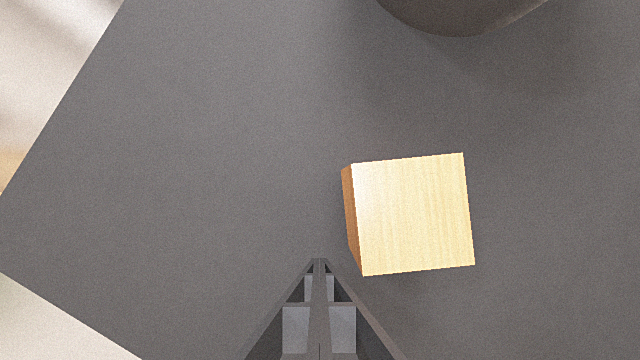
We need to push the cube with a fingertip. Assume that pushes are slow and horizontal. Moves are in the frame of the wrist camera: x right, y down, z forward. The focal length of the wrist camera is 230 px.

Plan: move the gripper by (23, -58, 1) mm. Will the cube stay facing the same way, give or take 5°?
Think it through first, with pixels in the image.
The push goes from (319, 265) to (359, 163).
In the image, it goes mostly up.
The center of mass is at (394, 208). Projected to the push's height, it's at (389, 206).
The push's line passes left of the center of mass.
Pushing up, left of the center of mass, turns it clockwise.
Answer: No

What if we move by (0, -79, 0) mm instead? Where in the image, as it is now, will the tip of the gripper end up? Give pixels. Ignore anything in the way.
(319, 128)

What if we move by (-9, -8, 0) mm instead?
(303, 250)

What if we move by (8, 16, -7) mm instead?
(334, 299)
